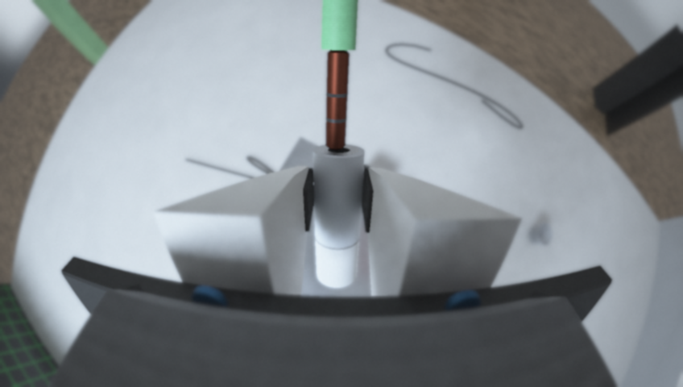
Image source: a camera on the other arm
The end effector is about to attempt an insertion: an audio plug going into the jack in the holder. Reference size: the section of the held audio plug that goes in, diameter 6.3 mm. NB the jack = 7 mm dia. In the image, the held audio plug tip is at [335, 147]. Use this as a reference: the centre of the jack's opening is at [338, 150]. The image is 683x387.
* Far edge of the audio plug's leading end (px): [335, 144]
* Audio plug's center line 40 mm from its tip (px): [339, 15]
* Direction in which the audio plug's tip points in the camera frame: [-0.04, 0.84, 0.54]
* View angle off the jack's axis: 74 deg

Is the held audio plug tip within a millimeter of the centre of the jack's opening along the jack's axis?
Yes
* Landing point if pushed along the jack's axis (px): [335, 148]

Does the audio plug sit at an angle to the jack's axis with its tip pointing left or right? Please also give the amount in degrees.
Left, 1 deg

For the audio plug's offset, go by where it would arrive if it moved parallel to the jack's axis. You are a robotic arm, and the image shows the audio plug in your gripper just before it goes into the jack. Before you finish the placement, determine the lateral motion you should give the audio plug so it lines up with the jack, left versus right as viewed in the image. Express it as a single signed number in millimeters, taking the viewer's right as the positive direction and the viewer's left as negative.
+1 mm

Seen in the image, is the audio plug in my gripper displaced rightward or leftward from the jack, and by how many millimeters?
Leftward, 1 mm

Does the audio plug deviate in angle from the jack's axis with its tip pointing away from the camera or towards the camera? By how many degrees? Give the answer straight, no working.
Away, 7 deg

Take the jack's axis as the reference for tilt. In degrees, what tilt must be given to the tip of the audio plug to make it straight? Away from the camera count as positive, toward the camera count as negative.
-7°
